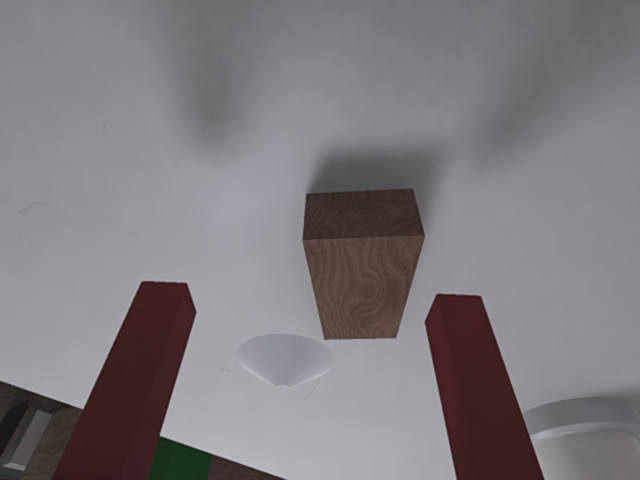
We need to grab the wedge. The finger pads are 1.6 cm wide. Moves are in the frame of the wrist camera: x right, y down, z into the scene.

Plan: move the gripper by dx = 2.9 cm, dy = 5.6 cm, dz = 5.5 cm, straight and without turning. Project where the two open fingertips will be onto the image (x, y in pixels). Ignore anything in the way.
(294, 397) and (457, 403)

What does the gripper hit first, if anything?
Nothing

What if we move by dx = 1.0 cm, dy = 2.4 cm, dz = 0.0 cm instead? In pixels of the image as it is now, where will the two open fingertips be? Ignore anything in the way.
(224, 369) and (460, 379)

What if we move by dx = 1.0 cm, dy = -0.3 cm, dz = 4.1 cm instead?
(247, 274) and (424, 281)

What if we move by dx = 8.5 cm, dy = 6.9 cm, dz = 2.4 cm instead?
(433, 465) and (630, 473)

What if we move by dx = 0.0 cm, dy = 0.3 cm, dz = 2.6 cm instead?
(215, 292) and (409, 301)

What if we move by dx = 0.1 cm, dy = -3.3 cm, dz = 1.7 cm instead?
(212, 200) and (419, 209)

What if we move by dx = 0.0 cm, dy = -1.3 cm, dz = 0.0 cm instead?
(193, 255) and (429, 265)

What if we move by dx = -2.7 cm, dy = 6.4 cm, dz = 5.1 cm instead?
(171, 418) and (338, 424)
